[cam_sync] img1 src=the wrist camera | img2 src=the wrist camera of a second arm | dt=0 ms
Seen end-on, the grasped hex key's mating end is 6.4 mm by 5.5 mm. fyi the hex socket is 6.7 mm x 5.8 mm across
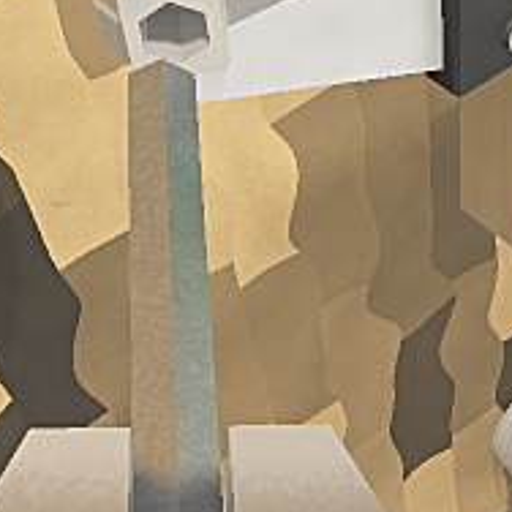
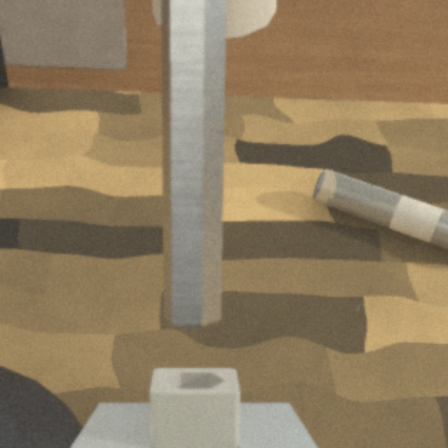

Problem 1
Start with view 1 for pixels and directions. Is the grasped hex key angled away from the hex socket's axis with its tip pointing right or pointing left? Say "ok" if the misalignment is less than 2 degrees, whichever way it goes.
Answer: ok

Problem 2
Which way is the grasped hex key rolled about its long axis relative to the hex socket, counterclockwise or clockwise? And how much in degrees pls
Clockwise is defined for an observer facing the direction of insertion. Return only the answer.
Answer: Clockwise, 12 degrees

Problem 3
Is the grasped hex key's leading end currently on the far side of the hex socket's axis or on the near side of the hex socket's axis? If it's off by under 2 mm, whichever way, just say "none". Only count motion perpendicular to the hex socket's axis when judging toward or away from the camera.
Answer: none

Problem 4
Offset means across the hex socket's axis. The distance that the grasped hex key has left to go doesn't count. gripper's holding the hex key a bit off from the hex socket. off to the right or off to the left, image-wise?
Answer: to the left

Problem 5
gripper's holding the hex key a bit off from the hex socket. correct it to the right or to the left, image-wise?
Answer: to the right

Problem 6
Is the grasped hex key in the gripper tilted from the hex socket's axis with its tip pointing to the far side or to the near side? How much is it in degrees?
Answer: 0 degrees

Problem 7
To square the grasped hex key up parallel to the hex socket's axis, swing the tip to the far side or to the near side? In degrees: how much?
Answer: 0 degrees
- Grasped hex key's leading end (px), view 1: [160, 86]
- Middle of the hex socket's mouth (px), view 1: [174, 33]
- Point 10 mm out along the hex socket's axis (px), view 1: [175, 109]
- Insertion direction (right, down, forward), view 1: [-0.02, -0.76, 0.65]
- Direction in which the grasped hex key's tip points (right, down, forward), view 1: [-0.04, -0.76, 0.65]
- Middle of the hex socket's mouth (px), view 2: [195, 380]
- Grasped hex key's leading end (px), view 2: [192, 320]
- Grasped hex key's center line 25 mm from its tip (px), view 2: [193, 77]
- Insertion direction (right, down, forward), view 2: [-0.01, 0.96, 0.27]
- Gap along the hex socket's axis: 6.4 mm
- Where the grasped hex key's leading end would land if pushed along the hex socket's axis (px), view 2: [192, 376]
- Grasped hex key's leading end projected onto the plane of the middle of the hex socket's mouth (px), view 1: [160, 38]

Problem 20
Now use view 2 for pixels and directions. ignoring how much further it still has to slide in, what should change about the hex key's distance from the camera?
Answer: make it closer

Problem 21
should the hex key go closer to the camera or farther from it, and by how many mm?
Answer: closer to the camera, 1.3 mm
